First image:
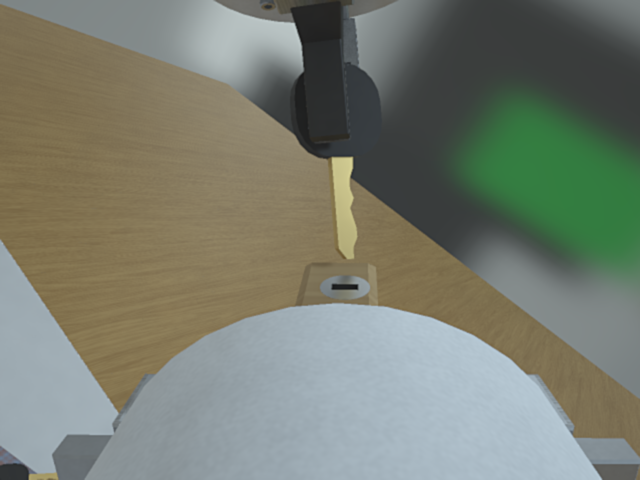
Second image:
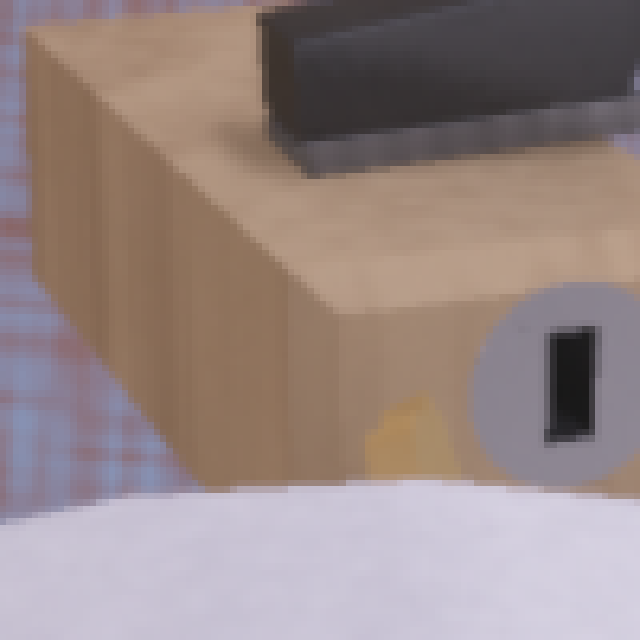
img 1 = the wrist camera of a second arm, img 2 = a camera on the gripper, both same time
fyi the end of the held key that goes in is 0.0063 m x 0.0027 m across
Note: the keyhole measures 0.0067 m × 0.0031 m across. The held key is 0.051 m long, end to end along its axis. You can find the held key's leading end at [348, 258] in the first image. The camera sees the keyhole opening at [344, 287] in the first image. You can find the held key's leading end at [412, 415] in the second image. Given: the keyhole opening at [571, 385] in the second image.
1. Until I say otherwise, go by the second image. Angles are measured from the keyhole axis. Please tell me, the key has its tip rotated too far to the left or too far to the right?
Too far to the right.
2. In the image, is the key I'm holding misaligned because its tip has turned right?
Yes
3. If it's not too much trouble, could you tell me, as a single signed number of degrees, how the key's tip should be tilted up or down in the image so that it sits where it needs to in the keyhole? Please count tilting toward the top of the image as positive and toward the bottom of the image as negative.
-5°
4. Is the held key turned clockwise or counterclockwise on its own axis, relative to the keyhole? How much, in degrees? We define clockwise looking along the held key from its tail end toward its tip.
28 degrees counterclockwise
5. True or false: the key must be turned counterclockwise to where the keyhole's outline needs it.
False
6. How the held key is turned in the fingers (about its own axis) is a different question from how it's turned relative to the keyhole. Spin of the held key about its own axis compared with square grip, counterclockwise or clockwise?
counterclockwise
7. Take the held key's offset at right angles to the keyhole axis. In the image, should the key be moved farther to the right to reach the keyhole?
Yes
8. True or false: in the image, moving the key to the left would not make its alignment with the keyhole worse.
False
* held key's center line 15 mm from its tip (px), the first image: [344, 202]
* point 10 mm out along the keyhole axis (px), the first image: [344, 249]
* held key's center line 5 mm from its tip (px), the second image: [411, 456]
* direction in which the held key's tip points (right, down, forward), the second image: [0.06, -0.34, 0.94]
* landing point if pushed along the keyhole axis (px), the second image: [394, 398]
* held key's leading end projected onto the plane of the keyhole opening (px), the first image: [348, 268]
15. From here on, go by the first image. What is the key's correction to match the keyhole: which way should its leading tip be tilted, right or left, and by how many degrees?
Left, 4 degrees
